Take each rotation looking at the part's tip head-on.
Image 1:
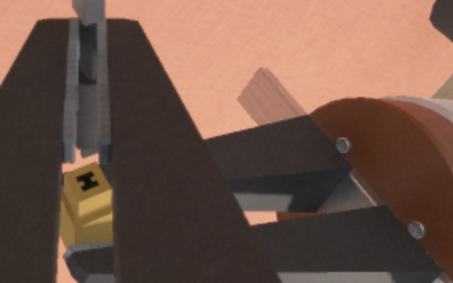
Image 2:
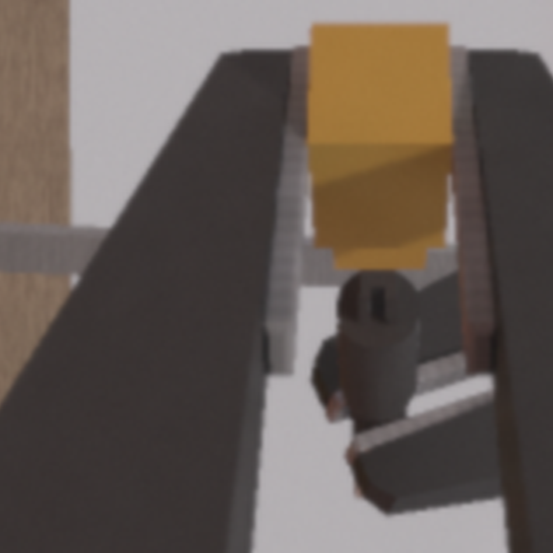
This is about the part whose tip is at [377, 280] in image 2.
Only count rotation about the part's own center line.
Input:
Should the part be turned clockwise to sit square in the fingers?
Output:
No
